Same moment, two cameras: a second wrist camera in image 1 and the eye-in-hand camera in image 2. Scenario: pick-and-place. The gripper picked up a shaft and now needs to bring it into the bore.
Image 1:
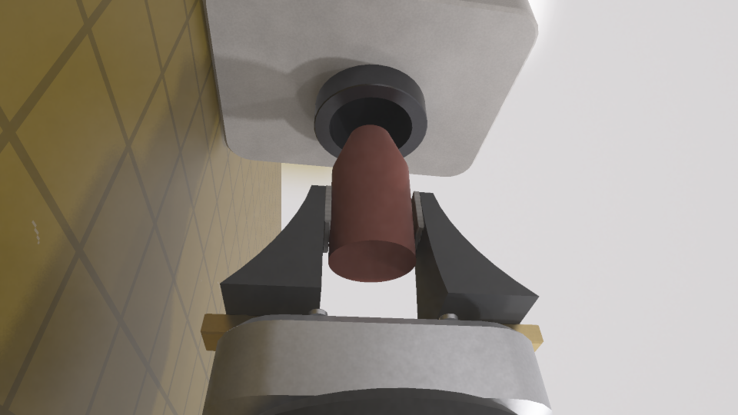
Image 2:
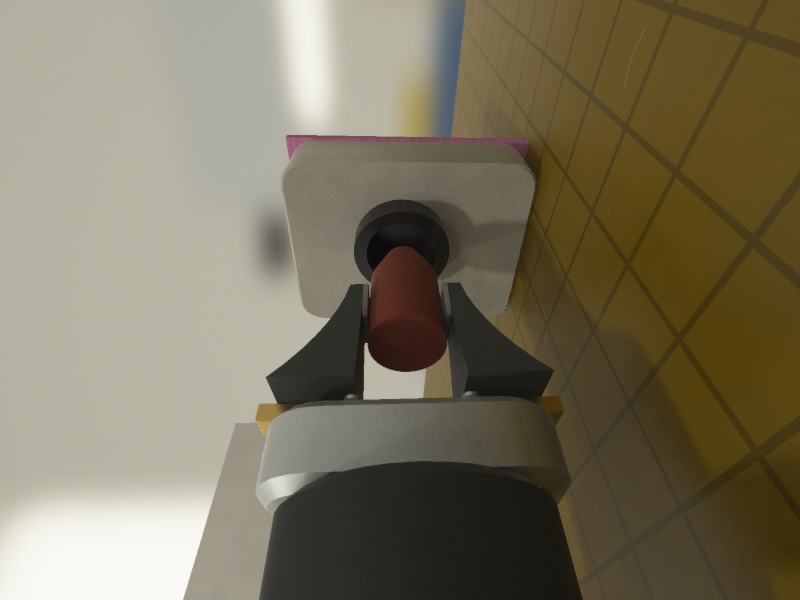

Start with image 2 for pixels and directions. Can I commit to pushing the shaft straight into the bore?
Yes. It's lined up and straight, so guide it straight in.
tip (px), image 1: (369, 139)
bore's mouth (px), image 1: (370, 129)
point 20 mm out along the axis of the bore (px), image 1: (371, 167)
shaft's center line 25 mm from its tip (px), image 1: (370, 189)
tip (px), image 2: (403, 261)
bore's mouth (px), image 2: (401, 254)
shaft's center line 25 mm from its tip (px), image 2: (404, 293)
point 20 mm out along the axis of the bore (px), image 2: (402, 278)
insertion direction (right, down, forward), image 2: [-0.03, -0.62, 0.78]
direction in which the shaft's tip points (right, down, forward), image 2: [-0.03, -0.62, 0.78]
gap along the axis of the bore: 5.7 mm
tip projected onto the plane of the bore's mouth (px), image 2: (402, 254)
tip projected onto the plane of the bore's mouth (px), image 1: (369, 129)
